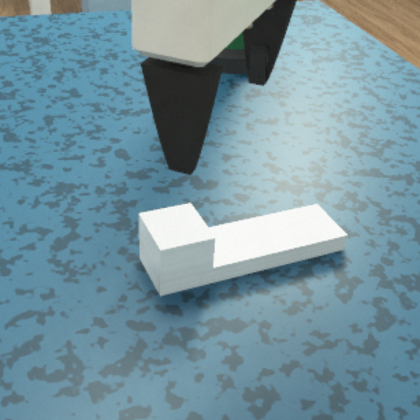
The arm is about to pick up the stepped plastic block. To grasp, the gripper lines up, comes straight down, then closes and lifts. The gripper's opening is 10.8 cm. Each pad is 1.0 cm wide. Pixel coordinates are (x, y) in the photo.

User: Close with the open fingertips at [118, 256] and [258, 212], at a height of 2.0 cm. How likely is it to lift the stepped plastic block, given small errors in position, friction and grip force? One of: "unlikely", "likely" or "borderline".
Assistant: likely
